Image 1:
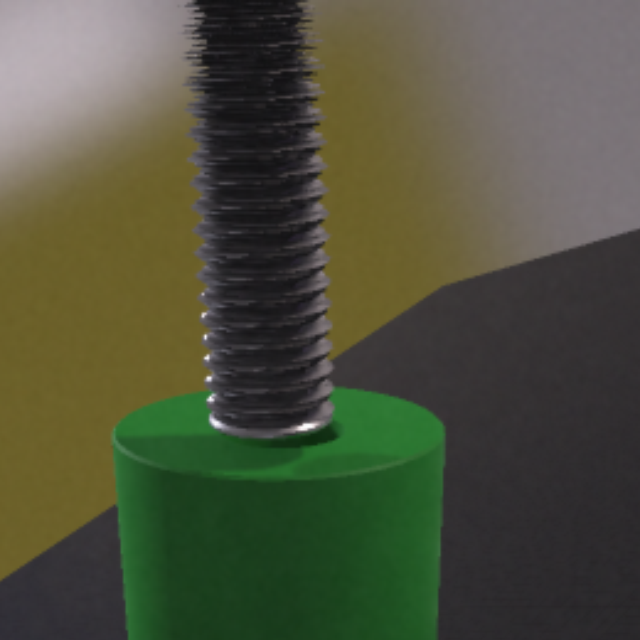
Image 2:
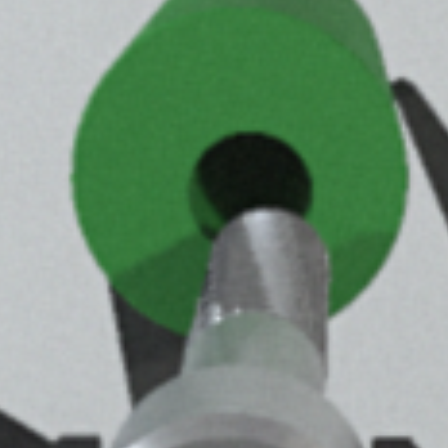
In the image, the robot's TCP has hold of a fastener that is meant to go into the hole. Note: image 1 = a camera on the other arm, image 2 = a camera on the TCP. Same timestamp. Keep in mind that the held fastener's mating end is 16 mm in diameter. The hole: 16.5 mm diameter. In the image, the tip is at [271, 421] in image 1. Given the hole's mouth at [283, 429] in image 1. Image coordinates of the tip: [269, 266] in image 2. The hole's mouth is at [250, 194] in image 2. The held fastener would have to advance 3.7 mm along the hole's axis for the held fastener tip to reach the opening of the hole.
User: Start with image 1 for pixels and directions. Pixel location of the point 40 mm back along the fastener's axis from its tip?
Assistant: [252, 65]

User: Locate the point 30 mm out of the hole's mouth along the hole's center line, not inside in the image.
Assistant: [278, 188]

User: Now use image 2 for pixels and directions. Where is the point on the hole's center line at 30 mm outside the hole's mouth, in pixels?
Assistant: [242, 240]

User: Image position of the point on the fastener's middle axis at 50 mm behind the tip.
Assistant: [252, 387]

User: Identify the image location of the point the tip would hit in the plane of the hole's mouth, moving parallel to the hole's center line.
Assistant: [270, 260]

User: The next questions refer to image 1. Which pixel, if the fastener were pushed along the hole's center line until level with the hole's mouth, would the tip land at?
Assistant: [271, 450]

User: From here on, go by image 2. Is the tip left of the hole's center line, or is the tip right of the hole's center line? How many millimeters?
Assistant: Right, 3 mm

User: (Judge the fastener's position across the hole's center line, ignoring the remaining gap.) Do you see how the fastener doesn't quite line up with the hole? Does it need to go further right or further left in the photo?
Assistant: It needs to go further left.

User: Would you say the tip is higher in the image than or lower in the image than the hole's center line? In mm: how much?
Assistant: Lower, 9 mm

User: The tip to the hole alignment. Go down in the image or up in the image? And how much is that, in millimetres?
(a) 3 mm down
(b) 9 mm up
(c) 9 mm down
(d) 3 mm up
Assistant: b

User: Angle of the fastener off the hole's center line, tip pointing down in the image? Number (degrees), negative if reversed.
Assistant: -2

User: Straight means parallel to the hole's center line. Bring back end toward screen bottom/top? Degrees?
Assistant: Toward screen top, 2°

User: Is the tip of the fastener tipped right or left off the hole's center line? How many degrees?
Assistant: Right, 1°
